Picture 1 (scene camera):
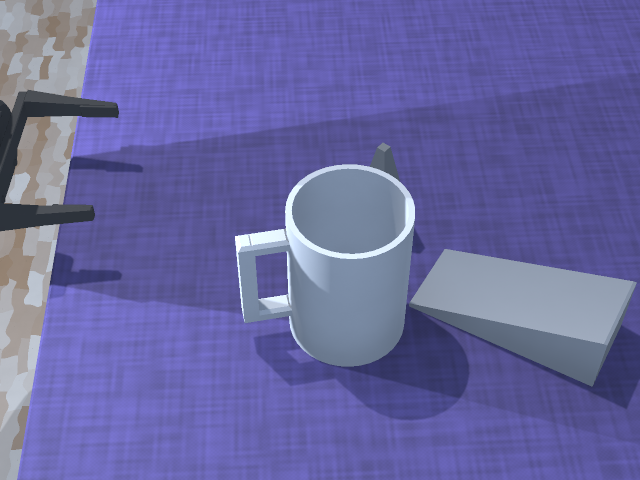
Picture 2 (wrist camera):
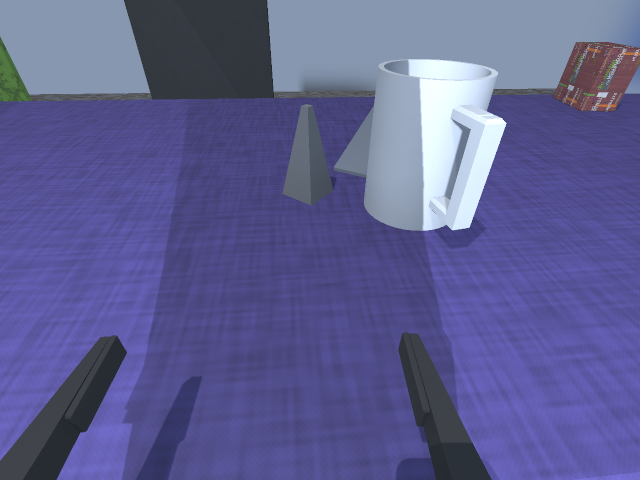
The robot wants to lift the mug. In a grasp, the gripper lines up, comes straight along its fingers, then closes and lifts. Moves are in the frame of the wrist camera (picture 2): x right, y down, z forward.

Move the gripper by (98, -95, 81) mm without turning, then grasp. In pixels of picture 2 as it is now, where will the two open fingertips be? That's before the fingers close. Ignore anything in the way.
(380, 131) and (534, 131)

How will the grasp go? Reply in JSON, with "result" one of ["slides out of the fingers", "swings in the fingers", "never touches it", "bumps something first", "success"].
{"result": "success"}
